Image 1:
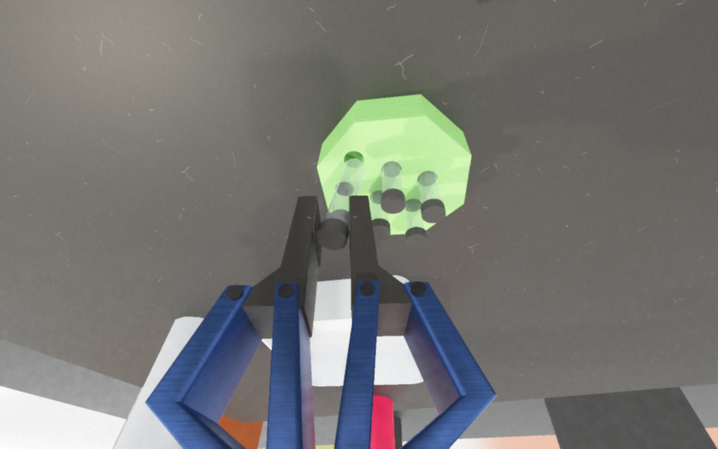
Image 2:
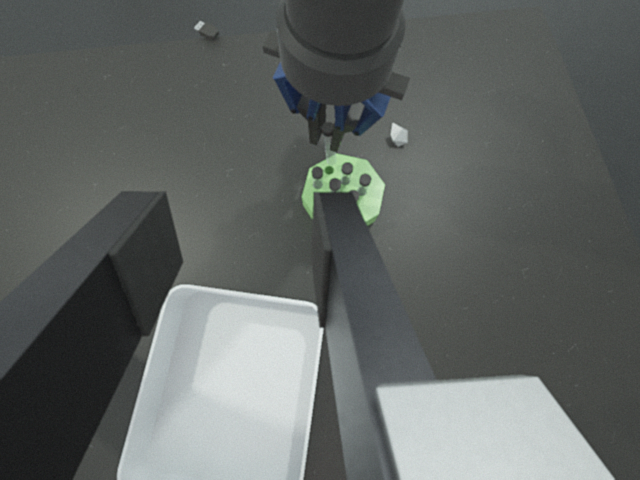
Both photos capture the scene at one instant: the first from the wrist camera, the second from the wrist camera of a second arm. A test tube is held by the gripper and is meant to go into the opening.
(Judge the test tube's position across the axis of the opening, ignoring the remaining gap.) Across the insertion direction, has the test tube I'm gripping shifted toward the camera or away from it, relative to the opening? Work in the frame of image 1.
It has shifted toward the camera.

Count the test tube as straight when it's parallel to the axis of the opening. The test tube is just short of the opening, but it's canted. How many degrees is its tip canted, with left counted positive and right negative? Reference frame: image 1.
-7.1°

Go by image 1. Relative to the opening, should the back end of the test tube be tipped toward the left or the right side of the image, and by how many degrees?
Toward the right side, 7.1 degrees

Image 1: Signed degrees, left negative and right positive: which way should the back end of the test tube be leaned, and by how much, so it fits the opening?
+7.1°

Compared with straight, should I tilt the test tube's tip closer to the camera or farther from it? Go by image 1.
Closer to the camera.

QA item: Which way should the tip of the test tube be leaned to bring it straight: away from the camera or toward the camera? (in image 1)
The tip should be leaned 2.6° toward the camera.
